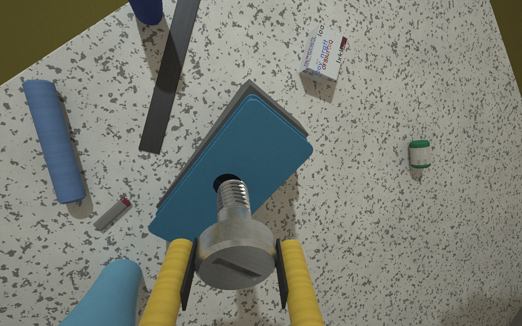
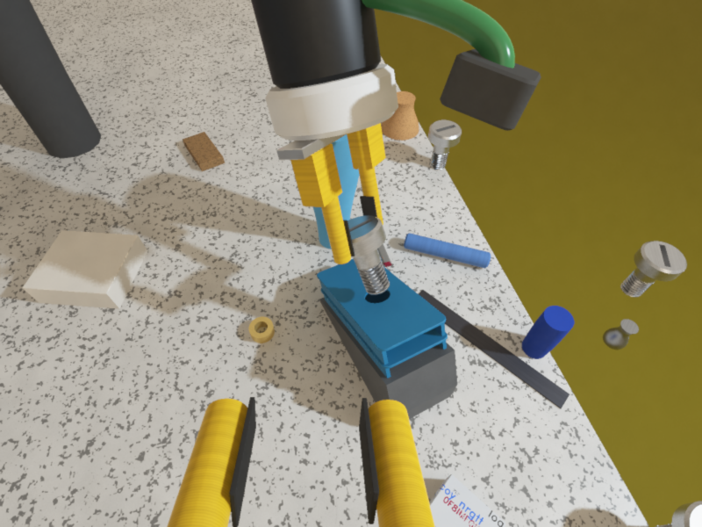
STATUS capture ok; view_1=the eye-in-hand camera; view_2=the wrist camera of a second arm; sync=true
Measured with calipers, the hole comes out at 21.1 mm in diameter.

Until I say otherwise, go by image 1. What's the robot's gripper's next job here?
Swing the gripped screw's tail end 5° left and 6° closer to the camera, pivoting on its tip. Move the gripped screw 3.4 mm left and 4.6 mm farther from the camera. Then guide it straight in.
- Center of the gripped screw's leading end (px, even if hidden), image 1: (232, 190)
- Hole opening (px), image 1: (228, 186)
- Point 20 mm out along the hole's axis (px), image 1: (226, 204)
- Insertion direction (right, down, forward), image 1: [-0.06, -0.44, 0.89]
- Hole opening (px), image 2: (377, 295)
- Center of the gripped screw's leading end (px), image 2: (378, 287)
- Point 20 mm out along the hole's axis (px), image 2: (373, 274)
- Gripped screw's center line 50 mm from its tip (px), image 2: (357, 233)
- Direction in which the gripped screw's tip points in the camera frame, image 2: [0.33, 0.81, 0.49]
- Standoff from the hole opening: 11.1 mm
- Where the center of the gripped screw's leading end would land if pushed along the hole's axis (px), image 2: (380, 298)
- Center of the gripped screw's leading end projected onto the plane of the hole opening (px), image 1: (233, 181)
